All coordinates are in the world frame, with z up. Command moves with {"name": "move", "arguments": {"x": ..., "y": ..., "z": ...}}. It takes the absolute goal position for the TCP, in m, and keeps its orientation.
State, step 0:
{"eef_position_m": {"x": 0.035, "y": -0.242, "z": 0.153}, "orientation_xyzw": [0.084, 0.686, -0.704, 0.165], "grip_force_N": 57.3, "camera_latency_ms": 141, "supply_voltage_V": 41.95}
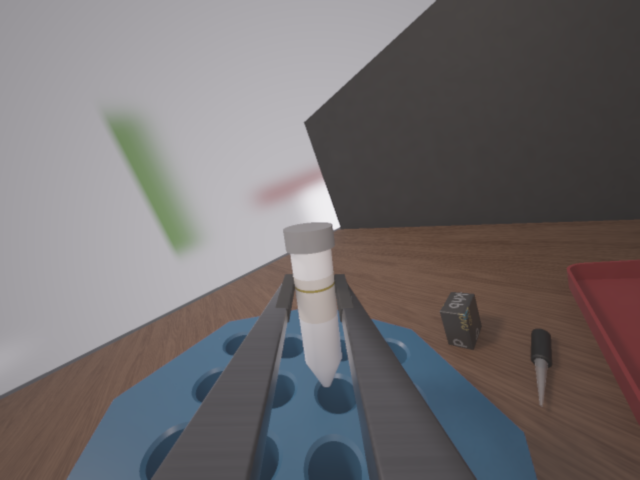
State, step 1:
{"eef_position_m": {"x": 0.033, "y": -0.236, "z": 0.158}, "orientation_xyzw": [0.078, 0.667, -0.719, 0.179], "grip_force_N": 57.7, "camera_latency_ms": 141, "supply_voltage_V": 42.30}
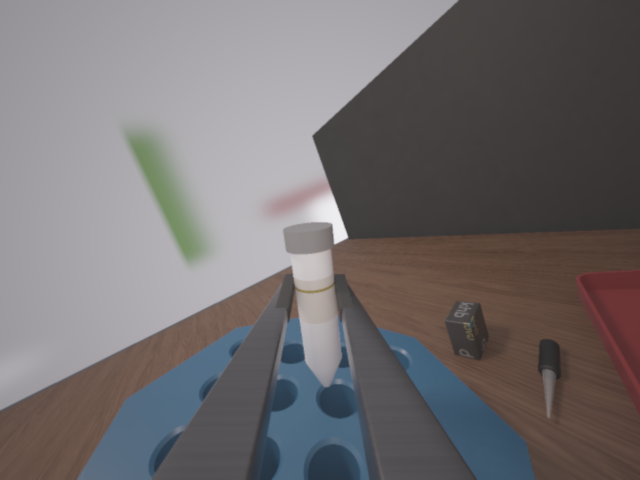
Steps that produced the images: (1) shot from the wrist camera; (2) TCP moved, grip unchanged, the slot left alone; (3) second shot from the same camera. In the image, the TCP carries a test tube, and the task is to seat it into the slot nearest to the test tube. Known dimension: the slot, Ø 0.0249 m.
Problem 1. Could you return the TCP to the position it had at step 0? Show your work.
Now at {"x": 0.033, "y": -0.236, "z": 0.158}
Move by {"x": 0.002, "y": -0.006, "z": -0.005}
x: 0.033 + 0.002 = 0.035
y: -0.236 - 0.006 = -0.242
z: 0.158 - 0.005 = 0.153
Answer: {"name": "move", "arguments": {"x": 0.035, "y": -0.242, "z": 0.153}}
